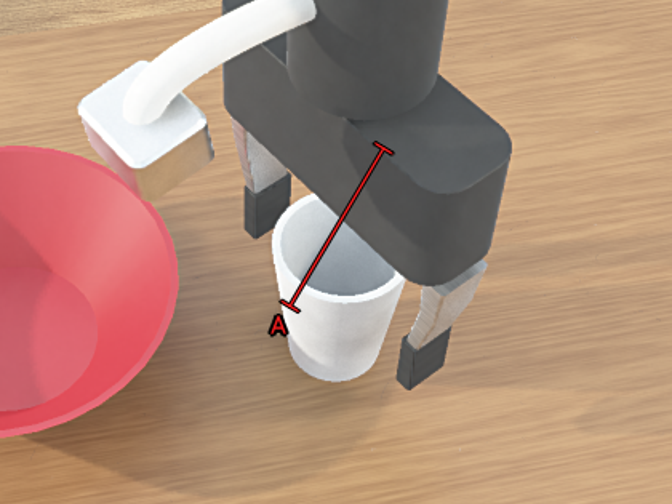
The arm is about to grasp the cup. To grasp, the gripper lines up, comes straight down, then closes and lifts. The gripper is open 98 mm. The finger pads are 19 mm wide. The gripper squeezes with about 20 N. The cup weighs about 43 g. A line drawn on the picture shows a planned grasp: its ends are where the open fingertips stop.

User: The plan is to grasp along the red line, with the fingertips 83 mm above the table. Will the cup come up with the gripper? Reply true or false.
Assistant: false
